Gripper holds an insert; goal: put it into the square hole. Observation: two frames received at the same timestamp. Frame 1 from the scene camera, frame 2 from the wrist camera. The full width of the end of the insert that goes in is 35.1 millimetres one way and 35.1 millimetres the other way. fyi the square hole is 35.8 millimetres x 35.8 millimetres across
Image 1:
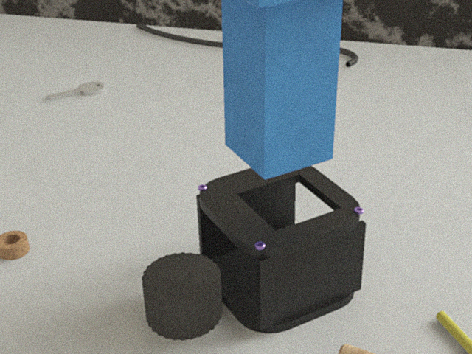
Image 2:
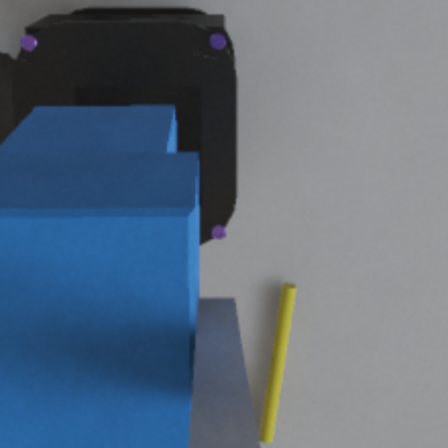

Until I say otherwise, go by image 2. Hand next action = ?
Shift the insert 5.6 mm to the right. Then push it straight in.
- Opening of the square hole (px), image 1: [287, 200]
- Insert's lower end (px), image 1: [277, 153]
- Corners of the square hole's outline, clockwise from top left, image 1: [236, 193], [299, 174], [341, 207], [275, 230]
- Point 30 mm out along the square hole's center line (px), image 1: [288, 144]
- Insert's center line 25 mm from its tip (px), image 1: [278, 103]
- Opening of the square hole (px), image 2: [138, 148]
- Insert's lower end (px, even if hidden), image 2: [108, 172]
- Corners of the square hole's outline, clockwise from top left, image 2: [73, 86], [200, 86], [202, 209], [78, 209]
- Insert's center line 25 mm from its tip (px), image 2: [97, 200]
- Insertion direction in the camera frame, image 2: [0.00, -0.23, 0.97]
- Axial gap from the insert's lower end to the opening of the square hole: 26.8 mm
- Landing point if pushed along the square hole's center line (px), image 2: [119, 148]
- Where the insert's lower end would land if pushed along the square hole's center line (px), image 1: [277, 203]
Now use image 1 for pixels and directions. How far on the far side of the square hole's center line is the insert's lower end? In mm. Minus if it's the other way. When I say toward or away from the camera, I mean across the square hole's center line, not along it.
-2.8
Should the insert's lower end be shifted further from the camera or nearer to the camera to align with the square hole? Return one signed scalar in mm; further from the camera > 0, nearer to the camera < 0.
2.8
